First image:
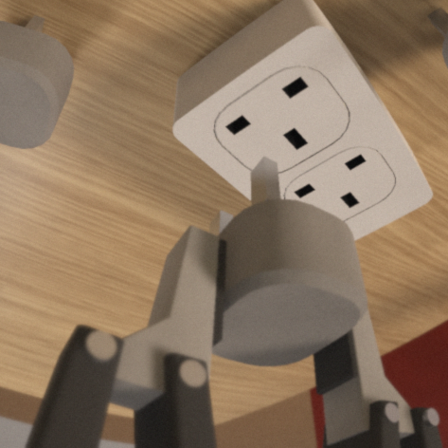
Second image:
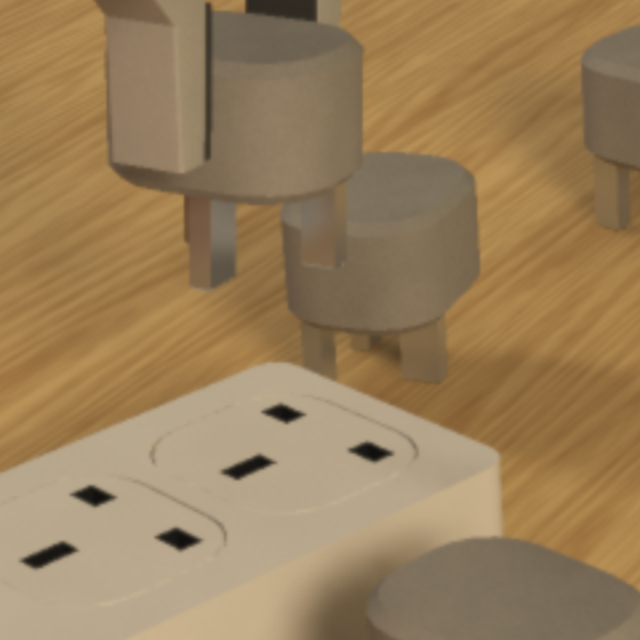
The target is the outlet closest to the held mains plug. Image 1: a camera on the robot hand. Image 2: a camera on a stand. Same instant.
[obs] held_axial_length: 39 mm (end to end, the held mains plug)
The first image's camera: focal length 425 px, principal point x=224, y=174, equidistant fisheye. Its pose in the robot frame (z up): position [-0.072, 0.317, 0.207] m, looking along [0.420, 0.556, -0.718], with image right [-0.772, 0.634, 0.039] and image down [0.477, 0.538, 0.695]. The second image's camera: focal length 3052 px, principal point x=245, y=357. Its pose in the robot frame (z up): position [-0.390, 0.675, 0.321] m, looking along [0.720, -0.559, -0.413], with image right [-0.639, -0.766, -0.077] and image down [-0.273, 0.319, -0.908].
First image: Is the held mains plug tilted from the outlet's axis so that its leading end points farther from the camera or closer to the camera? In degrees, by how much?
5° farther

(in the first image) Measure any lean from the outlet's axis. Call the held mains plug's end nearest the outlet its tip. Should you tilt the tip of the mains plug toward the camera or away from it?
toward

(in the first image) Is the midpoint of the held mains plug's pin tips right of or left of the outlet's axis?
left

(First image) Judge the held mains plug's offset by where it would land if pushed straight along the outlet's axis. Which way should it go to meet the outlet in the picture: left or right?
Right

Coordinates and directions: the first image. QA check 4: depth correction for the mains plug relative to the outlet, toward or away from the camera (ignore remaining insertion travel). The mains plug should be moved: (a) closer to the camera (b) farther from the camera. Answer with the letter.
a

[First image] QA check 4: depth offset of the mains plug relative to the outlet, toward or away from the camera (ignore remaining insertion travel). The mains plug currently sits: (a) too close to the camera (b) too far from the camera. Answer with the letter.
b

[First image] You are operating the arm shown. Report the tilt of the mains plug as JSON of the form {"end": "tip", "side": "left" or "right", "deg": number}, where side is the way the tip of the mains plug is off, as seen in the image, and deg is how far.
{"end": "tip", "side": "right", "deg": 3}

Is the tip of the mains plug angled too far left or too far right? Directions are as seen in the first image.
Too far right

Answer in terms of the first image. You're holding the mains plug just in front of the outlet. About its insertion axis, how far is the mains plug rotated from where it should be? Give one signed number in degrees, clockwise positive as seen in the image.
-21°

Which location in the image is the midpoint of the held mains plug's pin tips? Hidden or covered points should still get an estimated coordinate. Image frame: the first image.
x=270, y=206

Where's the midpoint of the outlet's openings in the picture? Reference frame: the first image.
x=283, y=125

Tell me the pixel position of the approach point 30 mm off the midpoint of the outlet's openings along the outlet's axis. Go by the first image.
x=298, y=193

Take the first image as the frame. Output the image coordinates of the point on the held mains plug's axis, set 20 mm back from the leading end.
x=274, y=263

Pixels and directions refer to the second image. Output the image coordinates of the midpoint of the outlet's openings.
x=283, y=451

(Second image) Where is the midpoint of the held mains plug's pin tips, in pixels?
x=236, y=270

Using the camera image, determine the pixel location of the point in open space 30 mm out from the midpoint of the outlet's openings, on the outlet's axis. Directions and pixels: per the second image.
x=269, y=284

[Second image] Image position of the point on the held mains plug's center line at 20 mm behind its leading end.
x=235, y=152

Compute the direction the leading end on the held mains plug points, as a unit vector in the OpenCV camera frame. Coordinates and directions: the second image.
[0.01, 0.94, 0.35]

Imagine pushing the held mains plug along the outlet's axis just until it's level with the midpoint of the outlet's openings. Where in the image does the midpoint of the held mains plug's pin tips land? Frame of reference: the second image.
x=250, y=434

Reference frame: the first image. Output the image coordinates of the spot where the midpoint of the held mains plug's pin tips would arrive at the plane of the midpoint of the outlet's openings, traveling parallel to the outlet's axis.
x=259, y=138

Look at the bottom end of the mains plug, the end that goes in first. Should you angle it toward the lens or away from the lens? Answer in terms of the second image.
away

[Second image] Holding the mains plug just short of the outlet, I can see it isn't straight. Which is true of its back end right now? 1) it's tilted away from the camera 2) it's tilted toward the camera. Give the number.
1
